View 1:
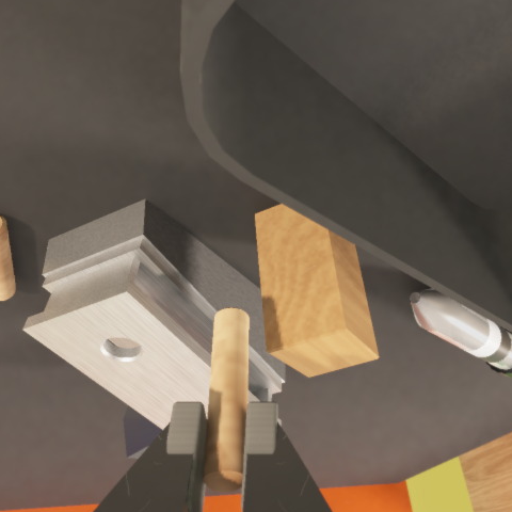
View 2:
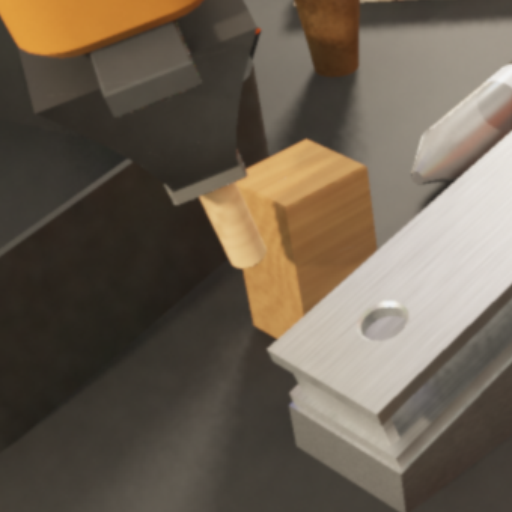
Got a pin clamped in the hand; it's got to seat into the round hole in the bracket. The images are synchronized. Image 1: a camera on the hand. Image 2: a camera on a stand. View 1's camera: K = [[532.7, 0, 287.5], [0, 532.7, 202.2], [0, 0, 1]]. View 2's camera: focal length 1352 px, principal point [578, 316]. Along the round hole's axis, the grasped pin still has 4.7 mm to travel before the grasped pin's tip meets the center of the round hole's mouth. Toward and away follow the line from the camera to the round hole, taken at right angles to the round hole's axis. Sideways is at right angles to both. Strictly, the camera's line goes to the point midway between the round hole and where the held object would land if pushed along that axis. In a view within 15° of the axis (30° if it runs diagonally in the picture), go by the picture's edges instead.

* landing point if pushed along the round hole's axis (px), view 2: [256, 270]
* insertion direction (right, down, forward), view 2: [0.17, 0.68, 0.72]
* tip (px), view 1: [231, 315]
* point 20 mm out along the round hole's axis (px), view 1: [105, 408]
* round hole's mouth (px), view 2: [382, 321]
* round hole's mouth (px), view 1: [121, 349]
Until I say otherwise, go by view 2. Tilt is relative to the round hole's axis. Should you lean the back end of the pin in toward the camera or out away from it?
toward
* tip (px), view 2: [250, 258]
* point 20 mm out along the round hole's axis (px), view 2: [360, 264]
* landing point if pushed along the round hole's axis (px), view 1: [233, 302]
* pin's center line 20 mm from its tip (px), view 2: [222, 200]
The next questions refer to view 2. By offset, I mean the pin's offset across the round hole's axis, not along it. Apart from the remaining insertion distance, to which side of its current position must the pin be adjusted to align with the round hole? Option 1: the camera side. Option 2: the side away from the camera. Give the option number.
1
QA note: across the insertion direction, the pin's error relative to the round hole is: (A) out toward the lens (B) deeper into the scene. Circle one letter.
B
